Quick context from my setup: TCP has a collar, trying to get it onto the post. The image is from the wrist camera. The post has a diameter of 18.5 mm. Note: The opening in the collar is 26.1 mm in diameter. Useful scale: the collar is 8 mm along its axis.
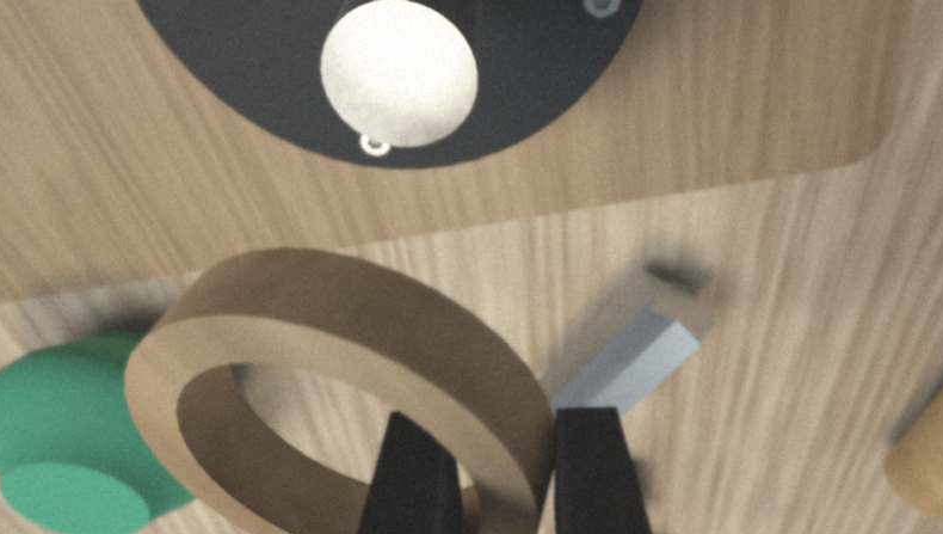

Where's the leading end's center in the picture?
(364, 403)
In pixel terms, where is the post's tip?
(399, 78)
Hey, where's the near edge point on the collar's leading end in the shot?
(392, 266)
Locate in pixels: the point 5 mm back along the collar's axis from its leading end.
(340, 449)
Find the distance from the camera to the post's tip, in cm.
9.0 cm
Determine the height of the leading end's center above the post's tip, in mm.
40
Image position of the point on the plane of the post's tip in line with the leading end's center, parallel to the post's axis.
(409, 160)
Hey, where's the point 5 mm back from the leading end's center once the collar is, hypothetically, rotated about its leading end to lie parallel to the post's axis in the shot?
(355, 451)
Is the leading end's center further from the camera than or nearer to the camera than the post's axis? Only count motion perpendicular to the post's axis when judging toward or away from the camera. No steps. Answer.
Further
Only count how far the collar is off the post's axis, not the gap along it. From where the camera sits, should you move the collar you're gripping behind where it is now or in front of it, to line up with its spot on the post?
In front
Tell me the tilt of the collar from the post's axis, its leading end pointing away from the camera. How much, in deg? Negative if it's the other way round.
-4
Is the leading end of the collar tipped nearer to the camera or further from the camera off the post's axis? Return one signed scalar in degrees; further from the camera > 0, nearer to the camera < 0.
-4
